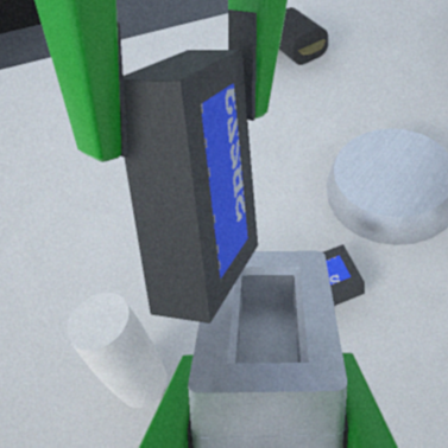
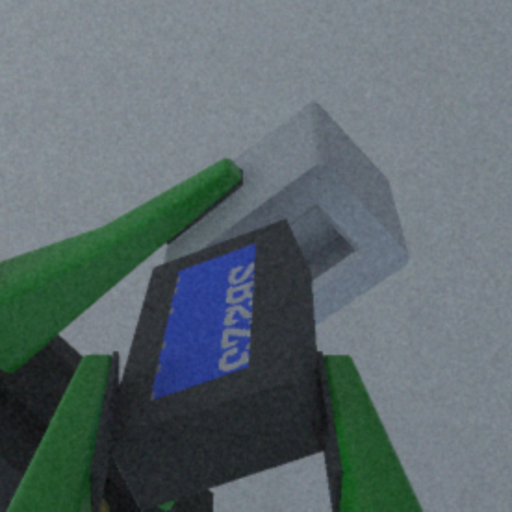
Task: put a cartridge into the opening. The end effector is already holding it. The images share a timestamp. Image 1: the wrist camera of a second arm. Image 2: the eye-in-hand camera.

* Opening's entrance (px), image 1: (268, 308)
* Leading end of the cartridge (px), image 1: (209, 277)
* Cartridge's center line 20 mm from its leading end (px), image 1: (198, 179)
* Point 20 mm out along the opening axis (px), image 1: (268, 221)
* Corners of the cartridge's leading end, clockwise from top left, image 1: (209, 241), (258, 246), (210, 324), (150, 315)
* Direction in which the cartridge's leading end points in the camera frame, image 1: [0.06, 0.95, 0.32]
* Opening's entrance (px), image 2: (282, 271)
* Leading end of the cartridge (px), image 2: (232, 269)
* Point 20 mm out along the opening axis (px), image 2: (284, 347)
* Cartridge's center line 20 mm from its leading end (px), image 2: (224, 342)
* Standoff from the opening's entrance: 9 mm
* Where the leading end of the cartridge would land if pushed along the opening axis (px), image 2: (234, 238)
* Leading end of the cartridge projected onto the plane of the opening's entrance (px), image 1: (211, 317)
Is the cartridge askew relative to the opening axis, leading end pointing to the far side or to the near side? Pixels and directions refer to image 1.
Near side
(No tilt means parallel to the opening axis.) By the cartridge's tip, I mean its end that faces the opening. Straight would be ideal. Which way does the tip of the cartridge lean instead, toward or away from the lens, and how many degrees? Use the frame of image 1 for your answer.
Toward the lens, 3°
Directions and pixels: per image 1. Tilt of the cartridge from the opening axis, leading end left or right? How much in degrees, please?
4° right
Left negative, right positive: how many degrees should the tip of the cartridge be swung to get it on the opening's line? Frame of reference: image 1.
-4°
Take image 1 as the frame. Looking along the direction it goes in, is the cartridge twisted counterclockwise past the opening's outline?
No.
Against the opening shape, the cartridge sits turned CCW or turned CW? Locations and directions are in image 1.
CW
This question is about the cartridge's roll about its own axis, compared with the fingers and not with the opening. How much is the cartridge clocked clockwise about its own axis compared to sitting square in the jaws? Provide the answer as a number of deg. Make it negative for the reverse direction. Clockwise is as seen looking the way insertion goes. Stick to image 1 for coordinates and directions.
-24
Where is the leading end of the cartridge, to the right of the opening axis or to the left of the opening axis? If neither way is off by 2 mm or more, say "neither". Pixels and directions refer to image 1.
Left
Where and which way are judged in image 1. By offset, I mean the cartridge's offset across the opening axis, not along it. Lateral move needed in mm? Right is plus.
11 mm
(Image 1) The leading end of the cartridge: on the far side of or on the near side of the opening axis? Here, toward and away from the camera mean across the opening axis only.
Near side
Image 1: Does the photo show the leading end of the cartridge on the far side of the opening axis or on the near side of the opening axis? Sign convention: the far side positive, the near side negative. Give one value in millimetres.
-1
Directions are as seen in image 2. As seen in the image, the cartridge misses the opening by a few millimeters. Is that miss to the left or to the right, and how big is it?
To the left, 9 mm
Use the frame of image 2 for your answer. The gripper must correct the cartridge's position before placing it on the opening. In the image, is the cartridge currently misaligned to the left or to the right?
To the left
